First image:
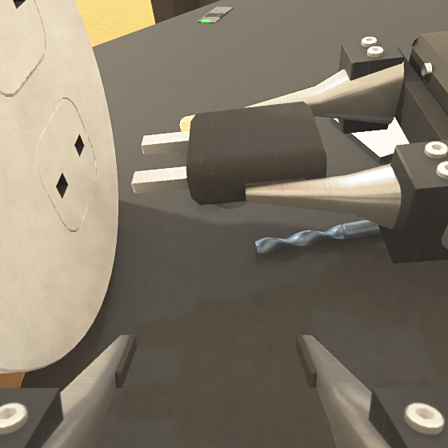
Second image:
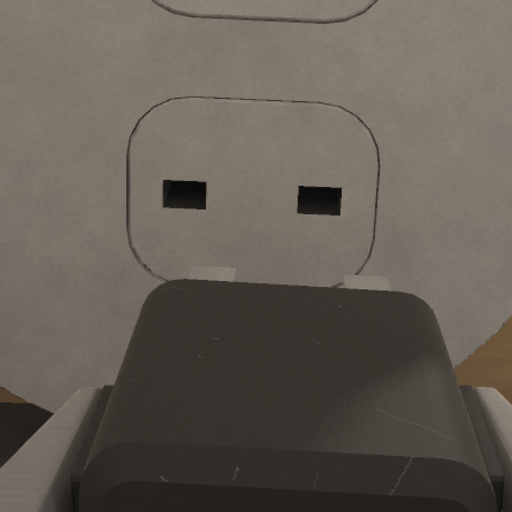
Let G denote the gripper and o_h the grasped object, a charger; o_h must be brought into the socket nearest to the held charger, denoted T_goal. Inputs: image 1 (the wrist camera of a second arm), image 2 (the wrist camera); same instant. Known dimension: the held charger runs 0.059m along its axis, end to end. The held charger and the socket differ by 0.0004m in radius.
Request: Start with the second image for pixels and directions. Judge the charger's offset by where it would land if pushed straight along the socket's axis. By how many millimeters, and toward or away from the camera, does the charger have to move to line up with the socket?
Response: 6.2 mm toward the camera.
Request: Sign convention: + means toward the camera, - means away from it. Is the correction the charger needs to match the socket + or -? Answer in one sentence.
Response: The correction is +.
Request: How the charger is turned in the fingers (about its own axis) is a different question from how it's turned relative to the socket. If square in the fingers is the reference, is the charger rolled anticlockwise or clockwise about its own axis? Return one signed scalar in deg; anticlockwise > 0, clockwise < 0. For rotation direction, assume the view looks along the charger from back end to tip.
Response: -4
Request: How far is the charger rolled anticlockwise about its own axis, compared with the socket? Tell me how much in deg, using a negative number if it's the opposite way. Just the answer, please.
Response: -1
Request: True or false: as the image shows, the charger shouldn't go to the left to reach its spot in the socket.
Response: False
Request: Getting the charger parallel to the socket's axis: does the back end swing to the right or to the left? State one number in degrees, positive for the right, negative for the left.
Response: 0
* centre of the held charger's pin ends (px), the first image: [138, 163]
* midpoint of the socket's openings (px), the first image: [71, 164]
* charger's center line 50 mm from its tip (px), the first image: [288, 147]
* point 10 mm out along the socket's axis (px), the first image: [101, 161]
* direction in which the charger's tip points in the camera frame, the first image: [-0.99, 0.08, 0.09]
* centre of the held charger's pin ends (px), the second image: [289, 282]
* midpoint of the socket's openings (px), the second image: [252, 197]
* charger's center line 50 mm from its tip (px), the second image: [286, 486]
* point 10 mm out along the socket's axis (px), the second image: [249, 218]
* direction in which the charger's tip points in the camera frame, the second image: [0.01, -0.27, 0.96]
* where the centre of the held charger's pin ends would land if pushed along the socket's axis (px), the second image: [289, 235]
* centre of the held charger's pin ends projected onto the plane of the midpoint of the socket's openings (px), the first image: [83, 168]
